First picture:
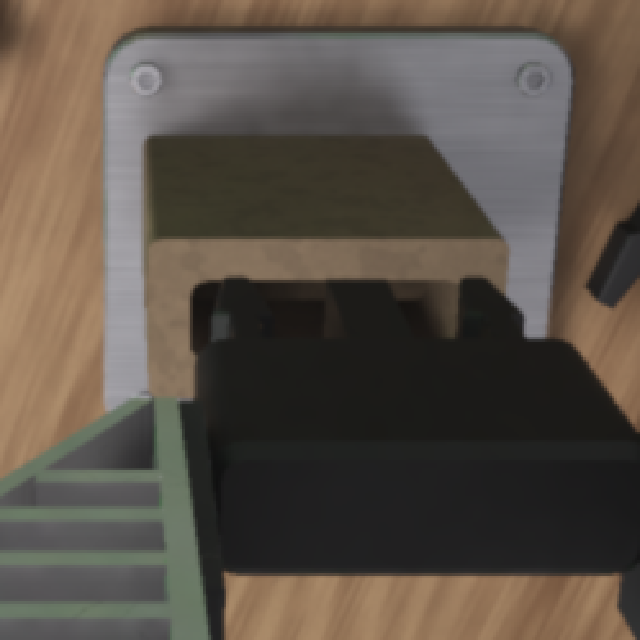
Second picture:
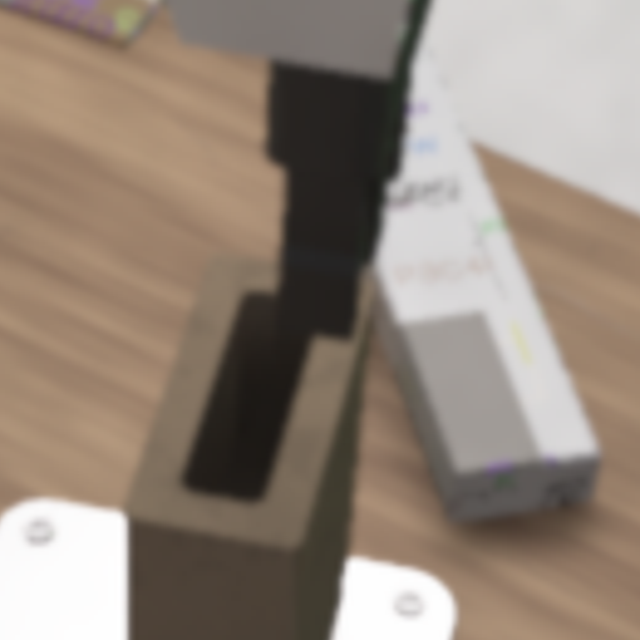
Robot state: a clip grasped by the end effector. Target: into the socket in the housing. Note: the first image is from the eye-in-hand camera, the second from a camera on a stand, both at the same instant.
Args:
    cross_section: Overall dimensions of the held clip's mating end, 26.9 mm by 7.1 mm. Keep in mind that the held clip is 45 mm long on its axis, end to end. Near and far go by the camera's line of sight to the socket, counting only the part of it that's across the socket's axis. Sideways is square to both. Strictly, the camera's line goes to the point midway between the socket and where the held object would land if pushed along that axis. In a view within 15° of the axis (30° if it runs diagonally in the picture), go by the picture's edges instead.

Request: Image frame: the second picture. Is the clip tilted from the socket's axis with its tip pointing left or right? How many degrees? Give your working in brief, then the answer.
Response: Tip at (341, 244)
10 mm back along its center line: (347, 162)
If it were straight, that would be at (347, 162)
The difference has a component of 0.0 px left
At about 11.32 px/mm, that's 0.0 / 11.32 = 0.0 mm
Its rear end leans asin(0.0 / 10) = 0° that way
=> 0°

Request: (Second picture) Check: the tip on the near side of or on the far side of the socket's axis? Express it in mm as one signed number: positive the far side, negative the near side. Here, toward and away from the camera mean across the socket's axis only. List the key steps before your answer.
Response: The second picture: tip at (341, 244), socket at (253, 393)
The first picture: tip at (353, 314), socket at (325, 320)
Let g be the gap along the axis, d the offset away from the second picture's camera, and s the offset to the right in the second picture
s ≈ 7.4 mm
In the second picture it looks 13.9 mm out along the axis: 0.69 g + 0.73 d - 0.01 s = 13.9
In the first picture it looks 2.5 mm across the axis (right is positive): -0.98 d + 0.19 s = 2.5
Solving: g = 21.4 mm, d = -1.1 mm
=> -1.1

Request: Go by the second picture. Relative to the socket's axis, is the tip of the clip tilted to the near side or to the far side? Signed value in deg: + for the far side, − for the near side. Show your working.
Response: If it were straight, the clip would be seen about 46° from end-on
It's seen about 46° from end-on
Its rear end leans 46 - 46 = 0°
=> 0
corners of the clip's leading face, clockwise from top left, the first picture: (222, 276), (489, 276), (483, 351), (220, 351)
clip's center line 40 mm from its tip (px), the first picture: (421, 487)
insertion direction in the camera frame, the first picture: [0.00, -0.41, 0.91]
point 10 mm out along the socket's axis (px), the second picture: (256, 321)
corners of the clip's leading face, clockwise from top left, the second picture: (330, 152), (404, 164), (352, 343), (274, 329)
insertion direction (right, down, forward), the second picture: [0.01, 0.64, 0.76]
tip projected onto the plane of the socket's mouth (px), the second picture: (328, 406)
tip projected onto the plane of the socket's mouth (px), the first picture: (328, 250)
